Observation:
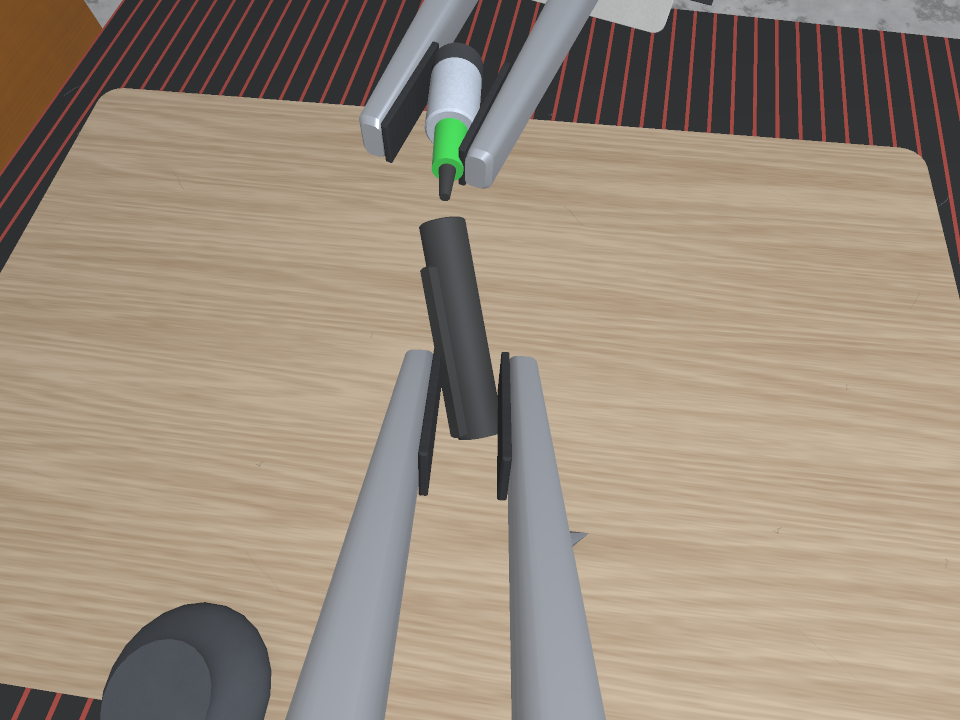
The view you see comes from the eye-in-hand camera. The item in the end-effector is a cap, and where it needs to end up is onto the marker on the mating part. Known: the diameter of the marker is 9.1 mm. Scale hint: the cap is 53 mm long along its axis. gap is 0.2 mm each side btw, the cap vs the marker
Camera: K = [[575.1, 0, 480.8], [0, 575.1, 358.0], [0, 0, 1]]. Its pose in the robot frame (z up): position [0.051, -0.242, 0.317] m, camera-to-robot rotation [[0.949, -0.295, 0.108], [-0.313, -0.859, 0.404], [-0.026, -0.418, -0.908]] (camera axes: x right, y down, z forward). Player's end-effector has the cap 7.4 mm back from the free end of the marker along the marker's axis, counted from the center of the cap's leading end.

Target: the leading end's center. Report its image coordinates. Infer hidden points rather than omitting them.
(442, 222)

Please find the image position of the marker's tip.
(444, 197)

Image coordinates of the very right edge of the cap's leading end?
(465, 218)

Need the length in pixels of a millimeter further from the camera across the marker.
2.7

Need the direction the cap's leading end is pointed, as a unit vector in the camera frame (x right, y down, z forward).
[-0.18, -0.98, -0.03]

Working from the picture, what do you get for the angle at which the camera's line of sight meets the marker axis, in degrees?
48.6°

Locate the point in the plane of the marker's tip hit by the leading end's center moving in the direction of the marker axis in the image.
(444, 199)

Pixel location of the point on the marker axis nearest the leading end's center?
(442, 220)

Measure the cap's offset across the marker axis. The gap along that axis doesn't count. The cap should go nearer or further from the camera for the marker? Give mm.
Nearer, 1 mm.

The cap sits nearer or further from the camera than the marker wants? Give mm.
Further, 1 mm.

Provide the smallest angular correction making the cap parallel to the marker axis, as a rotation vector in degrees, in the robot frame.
[-26, 10, -13]

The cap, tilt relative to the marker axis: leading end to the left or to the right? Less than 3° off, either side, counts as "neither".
left

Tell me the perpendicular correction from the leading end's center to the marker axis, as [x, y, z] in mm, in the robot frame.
[0.1, 0.0, 0.7]

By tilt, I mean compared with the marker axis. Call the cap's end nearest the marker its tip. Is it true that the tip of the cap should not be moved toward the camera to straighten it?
Yes

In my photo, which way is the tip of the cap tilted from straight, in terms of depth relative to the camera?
Toward the camera

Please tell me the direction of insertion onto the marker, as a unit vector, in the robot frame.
[0.36, 0.93, -0.03]
